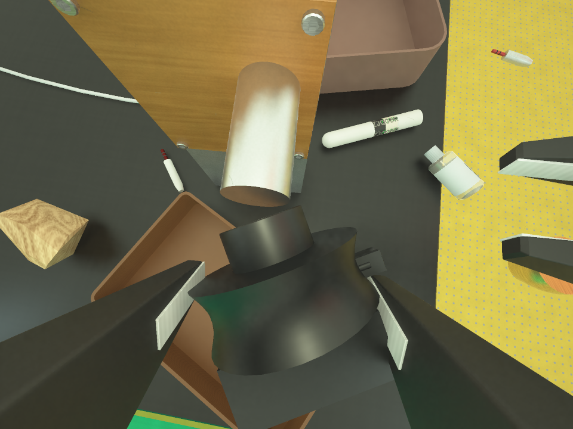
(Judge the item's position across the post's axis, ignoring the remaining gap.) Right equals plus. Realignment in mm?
-3 mm
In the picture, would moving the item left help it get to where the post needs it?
Yes
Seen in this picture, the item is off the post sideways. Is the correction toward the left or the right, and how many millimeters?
Toward the left, 3 mm
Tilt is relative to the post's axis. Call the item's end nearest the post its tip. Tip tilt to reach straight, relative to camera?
11° away from the camera.
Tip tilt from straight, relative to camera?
11° toward the camera.
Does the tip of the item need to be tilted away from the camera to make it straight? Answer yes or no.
yes
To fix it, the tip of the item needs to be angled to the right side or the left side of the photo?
It needs to be angled to the right side.
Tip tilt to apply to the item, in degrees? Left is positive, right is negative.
-27°
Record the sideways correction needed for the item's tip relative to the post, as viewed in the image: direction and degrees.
Right, 27°
